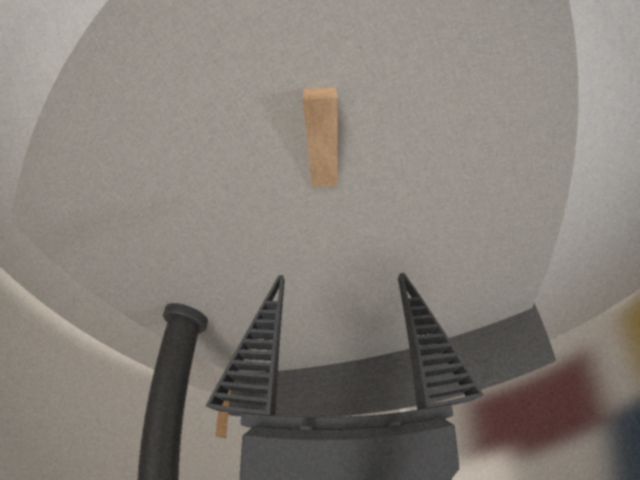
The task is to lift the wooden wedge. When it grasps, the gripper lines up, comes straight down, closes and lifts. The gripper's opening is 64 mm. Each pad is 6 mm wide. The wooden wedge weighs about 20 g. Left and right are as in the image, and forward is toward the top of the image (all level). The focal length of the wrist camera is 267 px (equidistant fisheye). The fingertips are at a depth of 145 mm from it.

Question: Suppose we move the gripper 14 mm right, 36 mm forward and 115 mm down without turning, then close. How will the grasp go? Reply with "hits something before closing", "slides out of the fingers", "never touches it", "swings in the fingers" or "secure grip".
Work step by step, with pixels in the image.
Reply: Open fingertips: (313, 131) and (392, 132)
Their height above the table: 11 mm
Way in: a finger hits the wooden wedge at (310, 131).
Answer: hits something before closing

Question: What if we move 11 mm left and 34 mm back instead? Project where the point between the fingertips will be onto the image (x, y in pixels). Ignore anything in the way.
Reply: (322, 307)
